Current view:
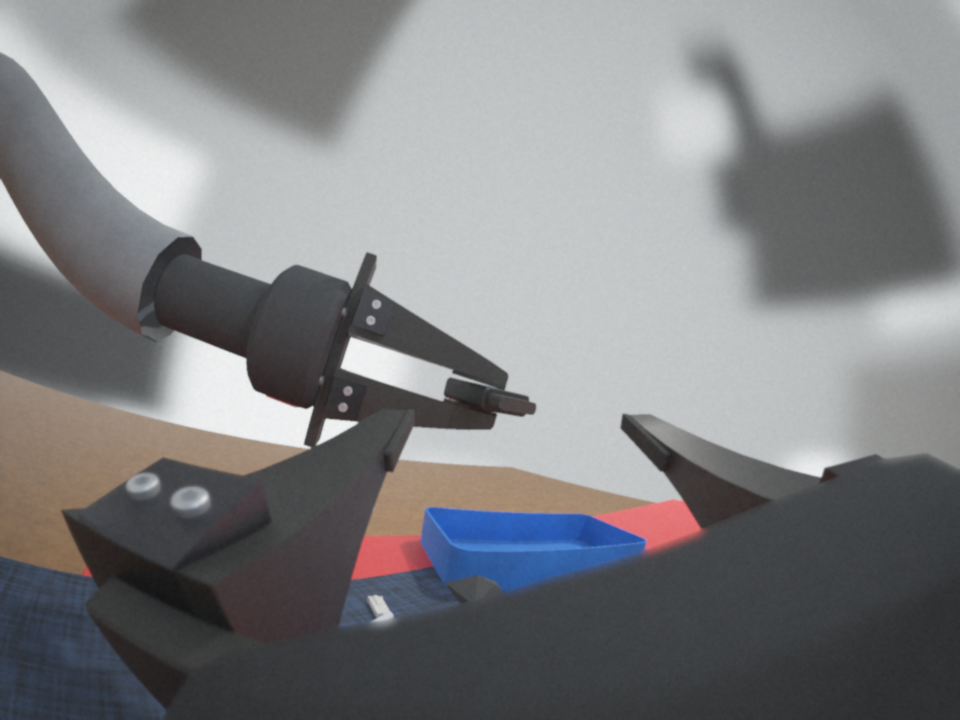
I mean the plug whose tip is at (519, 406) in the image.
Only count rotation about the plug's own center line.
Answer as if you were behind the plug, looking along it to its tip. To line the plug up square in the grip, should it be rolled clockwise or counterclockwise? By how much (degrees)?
4° counterclockwise
